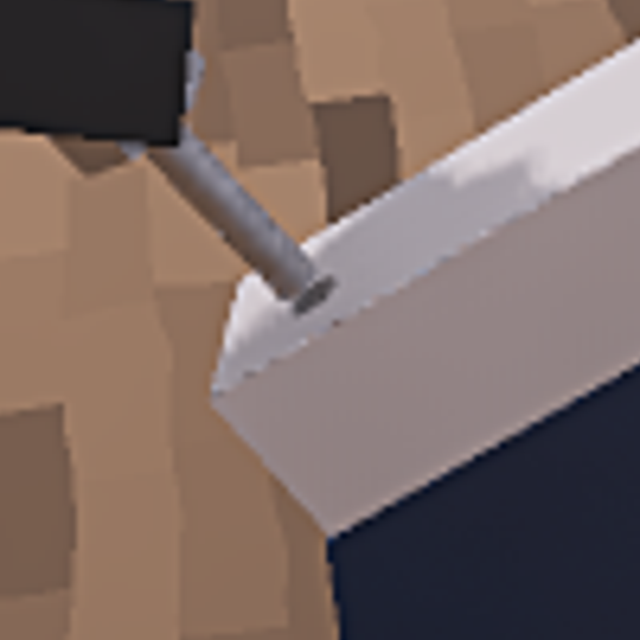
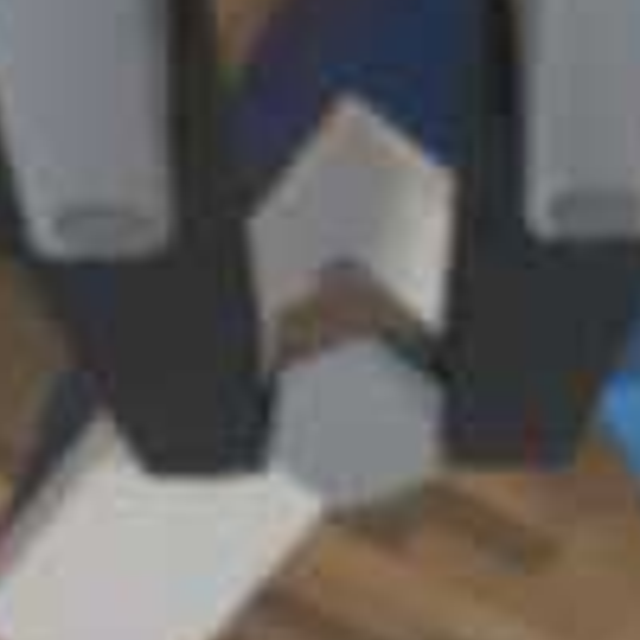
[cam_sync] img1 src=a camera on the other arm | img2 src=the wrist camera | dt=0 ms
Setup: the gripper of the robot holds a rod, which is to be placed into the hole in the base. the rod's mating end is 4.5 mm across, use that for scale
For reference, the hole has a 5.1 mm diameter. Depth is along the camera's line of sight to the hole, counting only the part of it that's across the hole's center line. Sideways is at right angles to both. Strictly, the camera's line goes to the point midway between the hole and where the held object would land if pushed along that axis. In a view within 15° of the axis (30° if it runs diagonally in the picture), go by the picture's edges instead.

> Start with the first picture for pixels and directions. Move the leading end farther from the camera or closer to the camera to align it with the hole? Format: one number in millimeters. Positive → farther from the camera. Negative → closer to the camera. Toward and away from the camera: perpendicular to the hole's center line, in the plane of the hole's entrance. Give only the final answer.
0
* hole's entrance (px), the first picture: (313, 296)
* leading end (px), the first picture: (299, 283)
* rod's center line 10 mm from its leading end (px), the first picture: (225, 205)
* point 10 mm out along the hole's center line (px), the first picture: (244, 215)
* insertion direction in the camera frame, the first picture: [0.56, 0.71, 0.42]
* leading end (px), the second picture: (341, 288)
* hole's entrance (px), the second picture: (341, 284)
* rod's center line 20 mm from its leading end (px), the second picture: (349, 359)
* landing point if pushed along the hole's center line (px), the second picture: (341, 282)
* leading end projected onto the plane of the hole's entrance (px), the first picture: (311, 298)
